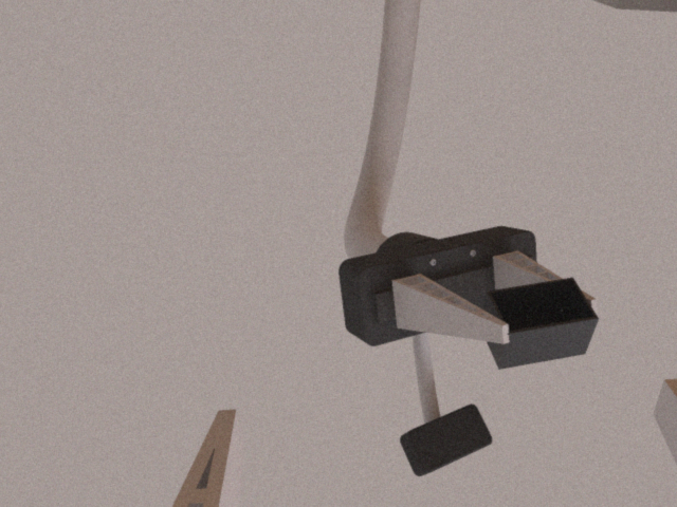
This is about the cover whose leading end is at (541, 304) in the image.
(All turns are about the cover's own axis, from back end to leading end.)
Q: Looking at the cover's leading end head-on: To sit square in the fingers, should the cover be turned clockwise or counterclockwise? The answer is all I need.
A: Counterclockwise

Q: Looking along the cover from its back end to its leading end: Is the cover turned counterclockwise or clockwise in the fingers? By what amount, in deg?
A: Counterclockwise, 13°

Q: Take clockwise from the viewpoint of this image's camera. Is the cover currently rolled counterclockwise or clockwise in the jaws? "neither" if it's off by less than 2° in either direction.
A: Clockwise

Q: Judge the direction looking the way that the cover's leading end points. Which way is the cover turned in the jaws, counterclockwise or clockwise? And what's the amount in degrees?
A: Counterclockwise, 13°
